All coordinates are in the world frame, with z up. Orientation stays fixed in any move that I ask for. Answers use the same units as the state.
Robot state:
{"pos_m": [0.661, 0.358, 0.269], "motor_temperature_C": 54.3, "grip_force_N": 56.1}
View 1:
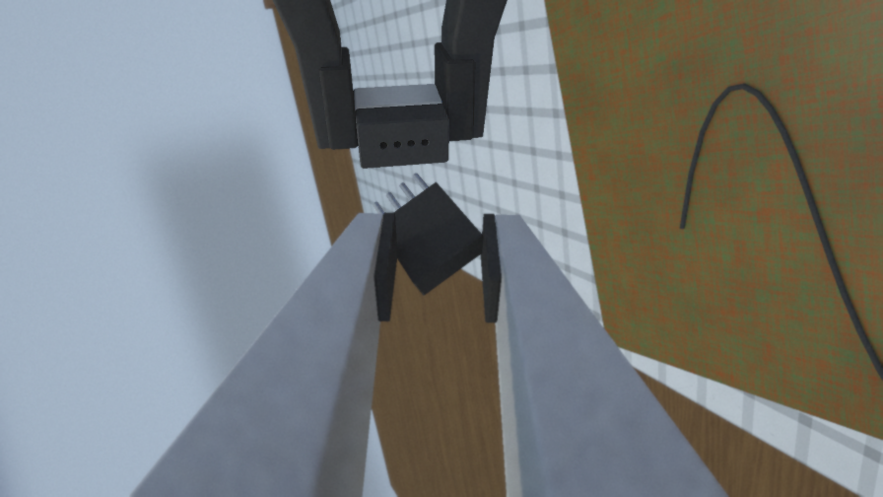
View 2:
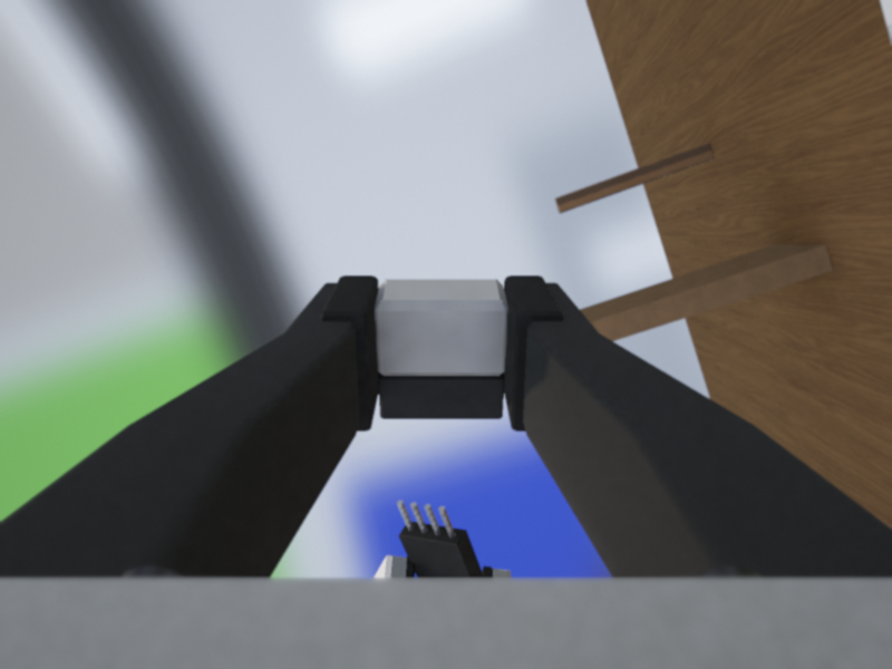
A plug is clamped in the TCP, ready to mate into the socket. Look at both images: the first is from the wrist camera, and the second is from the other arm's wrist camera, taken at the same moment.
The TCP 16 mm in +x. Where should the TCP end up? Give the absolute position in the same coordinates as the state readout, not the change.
[0.677, 0.358, 0.269]
